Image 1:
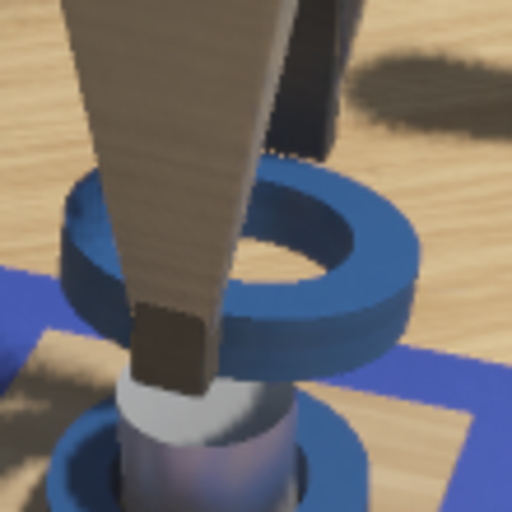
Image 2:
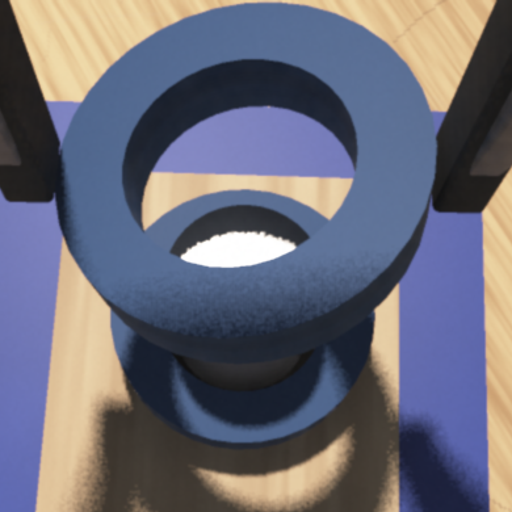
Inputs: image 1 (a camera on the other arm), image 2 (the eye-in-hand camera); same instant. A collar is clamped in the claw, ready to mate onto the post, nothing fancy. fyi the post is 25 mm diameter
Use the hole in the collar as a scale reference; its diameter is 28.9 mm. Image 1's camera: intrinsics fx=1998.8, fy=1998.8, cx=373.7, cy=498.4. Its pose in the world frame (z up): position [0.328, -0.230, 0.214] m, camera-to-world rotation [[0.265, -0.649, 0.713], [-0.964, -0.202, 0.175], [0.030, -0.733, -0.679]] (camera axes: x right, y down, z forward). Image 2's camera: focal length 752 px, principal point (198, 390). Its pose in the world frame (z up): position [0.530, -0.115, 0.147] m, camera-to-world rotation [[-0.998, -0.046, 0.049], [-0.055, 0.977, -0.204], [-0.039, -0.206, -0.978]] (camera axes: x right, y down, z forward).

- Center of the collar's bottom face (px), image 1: (236, 289)
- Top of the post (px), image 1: (206, 388)
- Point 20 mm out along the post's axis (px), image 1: (202, 271)
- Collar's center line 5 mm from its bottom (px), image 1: (240, 255)
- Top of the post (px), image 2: (243, 279)
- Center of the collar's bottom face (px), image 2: (246, 198)
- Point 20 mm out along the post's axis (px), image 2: (246, 225)
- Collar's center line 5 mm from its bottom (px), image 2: (241, 178)
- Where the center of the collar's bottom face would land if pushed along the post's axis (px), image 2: (244, 251)
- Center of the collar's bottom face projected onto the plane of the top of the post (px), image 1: (238, 394)

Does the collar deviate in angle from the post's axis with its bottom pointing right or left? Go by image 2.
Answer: Right

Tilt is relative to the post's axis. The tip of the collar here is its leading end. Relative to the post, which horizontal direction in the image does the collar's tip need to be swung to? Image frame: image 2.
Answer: Left

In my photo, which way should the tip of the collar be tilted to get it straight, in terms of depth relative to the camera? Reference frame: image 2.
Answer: Away from the camera

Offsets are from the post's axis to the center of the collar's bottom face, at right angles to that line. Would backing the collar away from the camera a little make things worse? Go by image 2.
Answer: Yes

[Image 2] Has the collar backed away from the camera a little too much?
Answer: Yes

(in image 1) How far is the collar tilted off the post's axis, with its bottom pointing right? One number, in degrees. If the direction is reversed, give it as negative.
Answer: -8

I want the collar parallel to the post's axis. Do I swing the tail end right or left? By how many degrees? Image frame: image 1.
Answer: Left, 8 degrees
